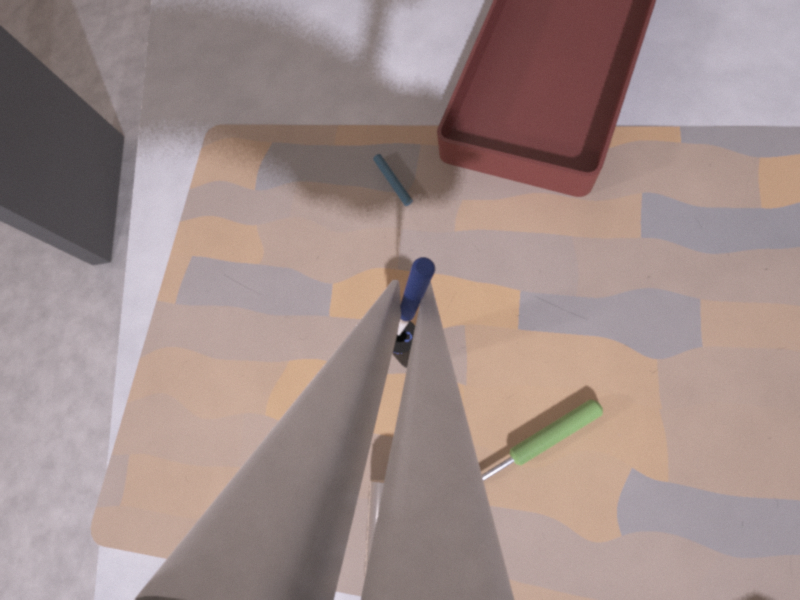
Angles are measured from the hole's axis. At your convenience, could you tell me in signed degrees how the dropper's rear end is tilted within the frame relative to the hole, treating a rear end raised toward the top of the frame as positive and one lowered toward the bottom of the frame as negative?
-3°
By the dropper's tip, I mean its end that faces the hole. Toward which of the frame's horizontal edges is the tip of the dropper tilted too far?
Toward the top edge
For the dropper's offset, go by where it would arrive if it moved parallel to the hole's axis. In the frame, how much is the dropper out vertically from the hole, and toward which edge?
1.5 mm, toward the bottom edge
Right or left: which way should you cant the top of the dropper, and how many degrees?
Left, 12 degrees
